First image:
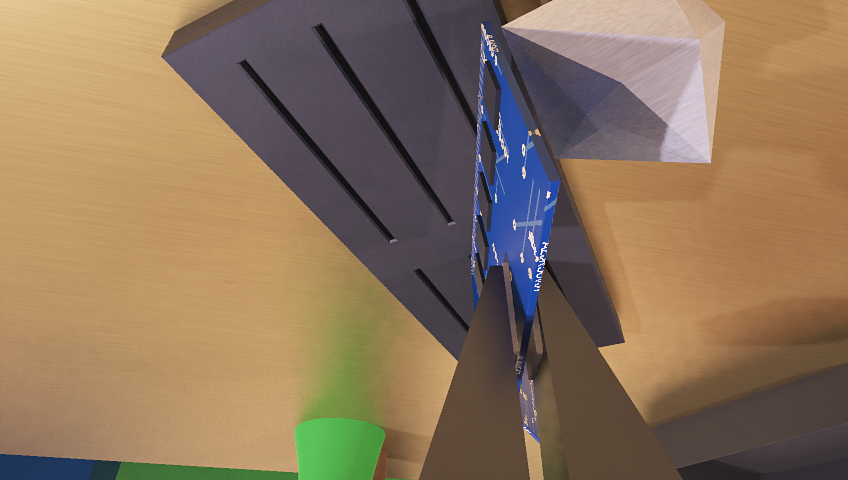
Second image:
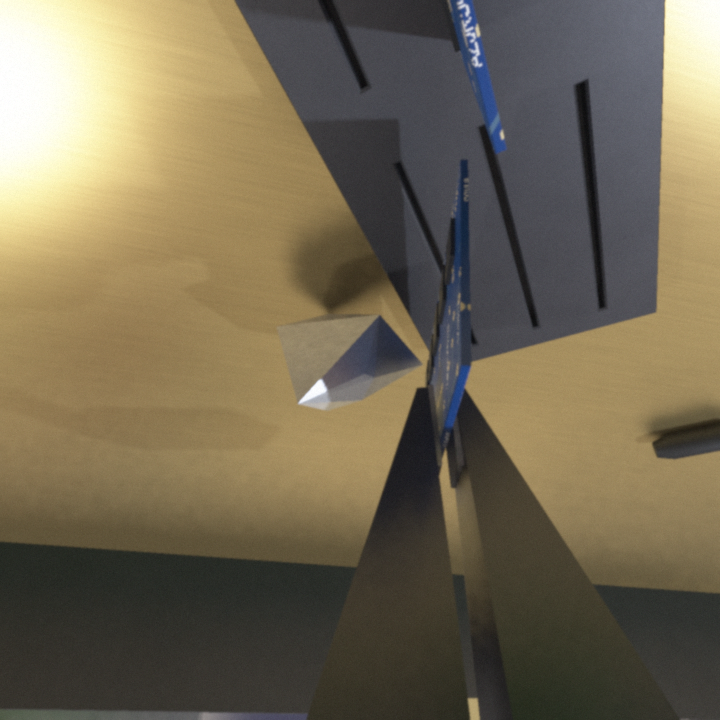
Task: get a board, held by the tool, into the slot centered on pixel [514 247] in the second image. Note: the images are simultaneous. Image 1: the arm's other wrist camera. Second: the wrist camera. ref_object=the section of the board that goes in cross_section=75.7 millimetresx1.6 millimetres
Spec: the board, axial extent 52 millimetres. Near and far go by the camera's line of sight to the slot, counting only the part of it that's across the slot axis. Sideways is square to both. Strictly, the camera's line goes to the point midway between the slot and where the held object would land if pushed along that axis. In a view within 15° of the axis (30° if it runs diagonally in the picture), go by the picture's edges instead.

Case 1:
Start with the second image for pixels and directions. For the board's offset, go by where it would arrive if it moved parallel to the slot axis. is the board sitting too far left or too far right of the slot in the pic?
too far left
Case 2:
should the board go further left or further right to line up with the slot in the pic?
further right
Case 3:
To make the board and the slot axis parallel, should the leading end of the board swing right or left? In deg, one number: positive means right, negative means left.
-8
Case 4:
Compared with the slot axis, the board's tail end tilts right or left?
left
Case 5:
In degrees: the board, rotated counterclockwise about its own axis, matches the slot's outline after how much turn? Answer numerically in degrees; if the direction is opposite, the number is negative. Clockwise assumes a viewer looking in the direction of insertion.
+24
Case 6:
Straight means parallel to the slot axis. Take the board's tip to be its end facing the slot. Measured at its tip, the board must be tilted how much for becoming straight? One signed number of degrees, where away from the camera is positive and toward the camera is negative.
+4°
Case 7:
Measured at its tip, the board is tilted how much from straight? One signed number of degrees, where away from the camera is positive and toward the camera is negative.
-4°
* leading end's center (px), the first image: (478, 166)
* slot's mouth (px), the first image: (396, 143)
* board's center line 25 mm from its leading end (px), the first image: (497, 234)
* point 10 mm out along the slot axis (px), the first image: (395, 169)
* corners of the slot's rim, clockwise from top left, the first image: (317, 34), (324, 30), (452, 220), (446, 222)
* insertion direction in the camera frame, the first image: [0.00, -0.78, 0.62]
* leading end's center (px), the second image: (443, 281)
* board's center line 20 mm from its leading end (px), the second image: (442, 339)
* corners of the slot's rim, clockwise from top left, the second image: (480, 133), (488, 130), (538, 325), (532, 326)
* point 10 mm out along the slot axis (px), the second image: (521, 269)
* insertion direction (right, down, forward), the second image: [0.00, -0.78, 0.63]
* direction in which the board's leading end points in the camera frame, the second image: [0.11, -0.84, 0.54]
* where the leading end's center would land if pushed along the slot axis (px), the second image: (439, 254)
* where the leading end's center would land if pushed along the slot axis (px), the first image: (475, 136)
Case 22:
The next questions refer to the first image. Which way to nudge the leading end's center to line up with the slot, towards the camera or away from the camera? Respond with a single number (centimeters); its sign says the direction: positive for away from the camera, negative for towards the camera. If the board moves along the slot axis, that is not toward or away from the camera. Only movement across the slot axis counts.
+0.22
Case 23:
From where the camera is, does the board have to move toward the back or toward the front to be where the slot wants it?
back
